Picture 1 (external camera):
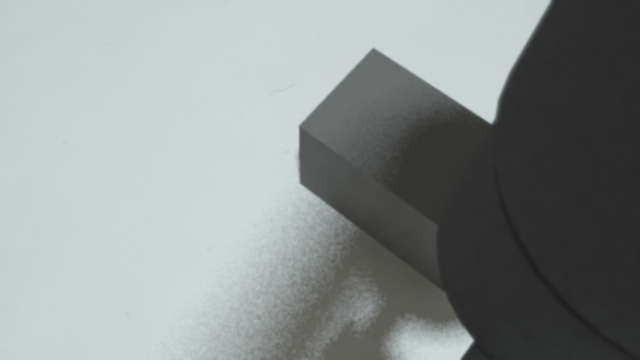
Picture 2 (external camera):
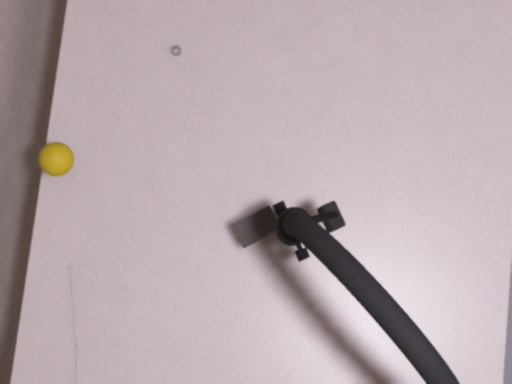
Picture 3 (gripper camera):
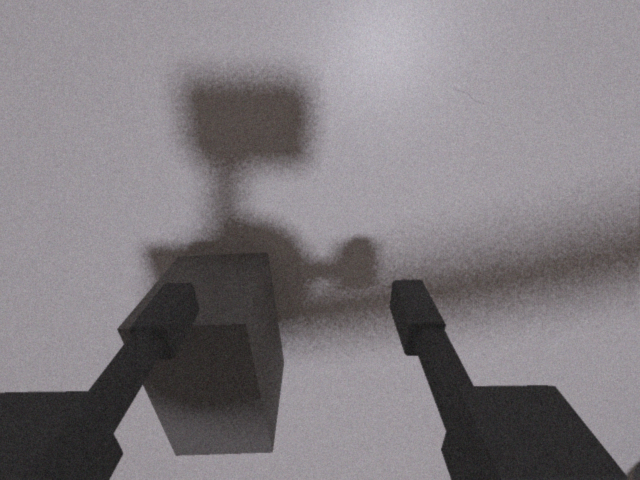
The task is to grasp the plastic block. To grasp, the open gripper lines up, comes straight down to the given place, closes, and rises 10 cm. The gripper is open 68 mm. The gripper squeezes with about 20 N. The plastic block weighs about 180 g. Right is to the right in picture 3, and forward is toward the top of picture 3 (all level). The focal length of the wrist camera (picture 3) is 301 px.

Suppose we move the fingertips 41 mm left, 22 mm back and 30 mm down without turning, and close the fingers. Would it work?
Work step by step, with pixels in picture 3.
Open fingertips: (140, 295) and (284, 293)
Their height above the table: 21 mm
Way in: clear.
The fingers overlap it by 32 mm from their tips.
Width at the pads: 46 mm
Once gripped, the pads press on it head-on.
Weight: about 180 g
Center of mass: (223, 350), 30 mm horizontally from the middle of where it's gripped
The pads can hold that.
Answer: Yes.

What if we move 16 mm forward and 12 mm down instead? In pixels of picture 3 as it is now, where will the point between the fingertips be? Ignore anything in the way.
(294, 240)
